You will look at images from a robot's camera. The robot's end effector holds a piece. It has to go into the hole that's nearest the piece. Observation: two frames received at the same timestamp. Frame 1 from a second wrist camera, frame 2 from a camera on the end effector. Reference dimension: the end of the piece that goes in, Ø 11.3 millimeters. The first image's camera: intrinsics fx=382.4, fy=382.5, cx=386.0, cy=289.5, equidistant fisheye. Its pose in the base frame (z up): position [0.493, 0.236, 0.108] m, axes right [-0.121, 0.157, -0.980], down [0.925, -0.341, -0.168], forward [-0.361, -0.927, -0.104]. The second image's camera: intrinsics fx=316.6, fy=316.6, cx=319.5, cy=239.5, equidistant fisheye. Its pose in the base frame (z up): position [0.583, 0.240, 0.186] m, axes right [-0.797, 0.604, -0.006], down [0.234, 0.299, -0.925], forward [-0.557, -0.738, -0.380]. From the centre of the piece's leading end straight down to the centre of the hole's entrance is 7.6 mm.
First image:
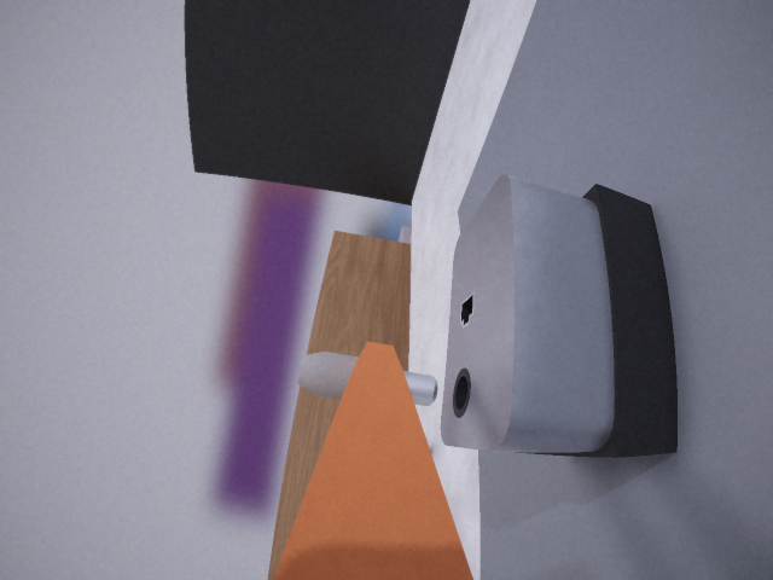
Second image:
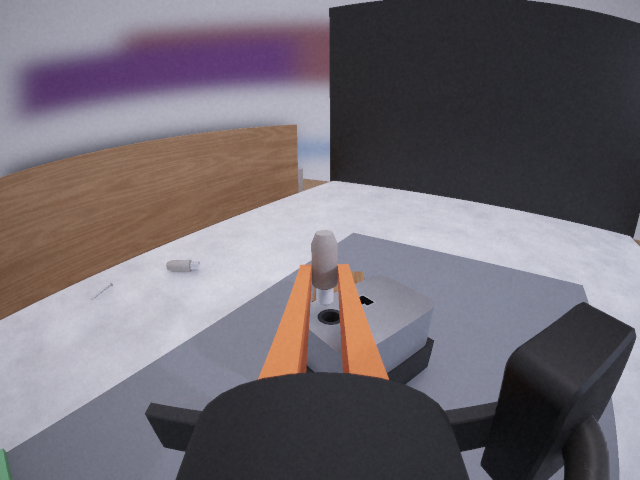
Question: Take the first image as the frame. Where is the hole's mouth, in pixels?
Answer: (461, 392)
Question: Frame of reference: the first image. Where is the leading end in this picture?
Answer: (435, 391)
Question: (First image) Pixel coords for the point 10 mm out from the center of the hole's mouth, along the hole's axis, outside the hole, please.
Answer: (433, 389)
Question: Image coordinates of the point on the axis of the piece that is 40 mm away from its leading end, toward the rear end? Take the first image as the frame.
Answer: (323, 374)
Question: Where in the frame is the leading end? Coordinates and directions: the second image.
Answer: (324, 302)
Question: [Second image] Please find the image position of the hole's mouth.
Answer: (330, 316)
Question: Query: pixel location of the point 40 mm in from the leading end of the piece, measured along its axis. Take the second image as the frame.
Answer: (324, 245)
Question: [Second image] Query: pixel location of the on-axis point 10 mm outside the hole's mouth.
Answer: (331, 304)
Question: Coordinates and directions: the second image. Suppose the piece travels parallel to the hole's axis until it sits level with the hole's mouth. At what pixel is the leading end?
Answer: (324, 311)
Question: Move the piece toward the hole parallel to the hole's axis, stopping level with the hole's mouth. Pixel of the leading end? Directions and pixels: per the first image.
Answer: (455, 393)
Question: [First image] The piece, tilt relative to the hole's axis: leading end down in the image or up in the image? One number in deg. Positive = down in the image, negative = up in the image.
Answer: 0.7
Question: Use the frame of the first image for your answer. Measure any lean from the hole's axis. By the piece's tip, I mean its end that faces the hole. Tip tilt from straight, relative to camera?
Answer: 2.4° toward the camera.
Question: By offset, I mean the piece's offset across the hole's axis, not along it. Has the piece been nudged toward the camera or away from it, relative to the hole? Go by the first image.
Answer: Away from it
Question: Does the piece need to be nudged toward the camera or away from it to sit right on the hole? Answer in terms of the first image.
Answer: Toward it
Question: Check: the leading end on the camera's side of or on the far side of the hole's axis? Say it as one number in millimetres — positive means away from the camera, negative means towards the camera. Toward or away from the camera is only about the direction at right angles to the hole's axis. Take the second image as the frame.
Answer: 5.4
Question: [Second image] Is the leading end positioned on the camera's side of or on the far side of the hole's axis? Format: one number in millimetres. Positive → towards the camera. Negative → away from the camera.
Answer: -5.4
